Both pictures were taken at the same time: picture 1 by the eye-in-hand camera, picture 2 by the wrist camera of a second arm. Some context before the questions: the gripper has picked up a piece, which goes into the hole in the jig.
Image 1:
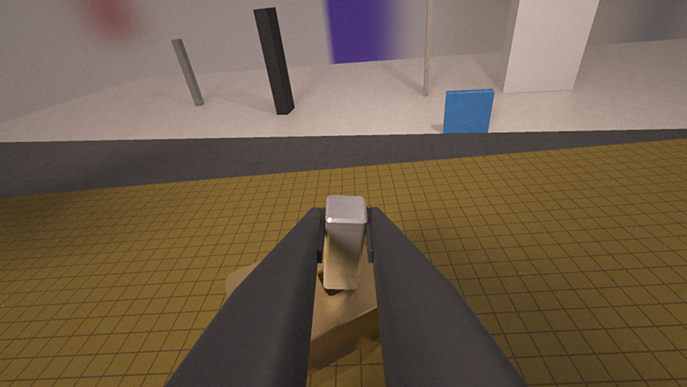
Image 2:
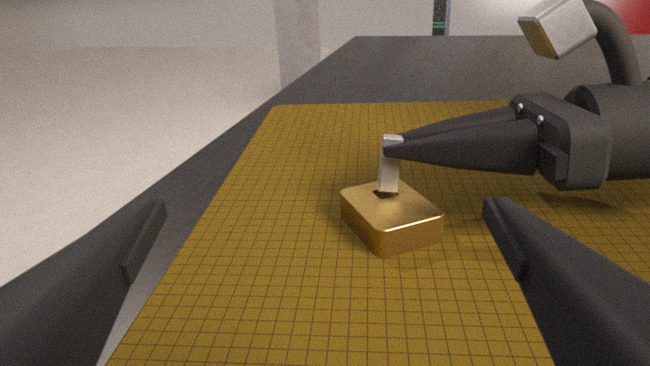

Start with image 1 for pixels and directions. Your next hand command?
Tilt the piece's top 8° left and 7° farther from the camera, pivoting on its lower end. Twist it 26° counterclockwise, as seen from its top. Move the piece 1 mm left and 1 mm farther from the camera. Then push it straight in.

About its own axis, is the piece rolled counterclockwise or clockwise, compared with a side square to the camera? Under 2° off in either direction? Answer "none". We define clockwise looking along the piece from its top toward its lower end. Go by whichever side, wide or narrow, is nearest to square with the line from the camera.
counterclockwise
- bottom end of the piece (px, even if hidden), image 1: [340, 276]
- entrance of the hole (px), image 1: [337, 277]
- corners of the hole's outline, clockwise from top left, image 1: [316, 273], [344, 260], [359, 281], [329, 296]
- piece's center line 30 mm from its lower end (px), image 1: [345, 216]
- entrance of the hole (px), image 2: [385, 193]
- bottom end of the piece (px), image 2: [386, 189]
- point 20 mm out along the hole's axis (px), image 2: [385, 163]
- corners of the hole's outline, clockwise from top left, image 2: [371, 191], [389, 187], [399, 195], [381, 199]
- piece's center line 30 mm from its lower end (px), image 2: [392, 142]
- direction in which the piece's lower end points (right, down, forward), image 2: [-0.07, 0.95, 0.29]
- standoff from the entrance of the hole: 1 mm
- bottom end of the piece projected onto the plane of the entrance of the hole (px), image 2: [386, 192]
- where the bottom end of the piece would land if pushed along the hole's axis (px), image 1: [340, 279]

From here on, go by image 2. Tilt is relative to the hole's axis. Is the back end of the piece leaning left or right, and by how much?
Right, 6°

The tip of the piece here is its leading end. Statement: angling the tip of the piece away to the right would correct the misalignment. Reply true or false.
true
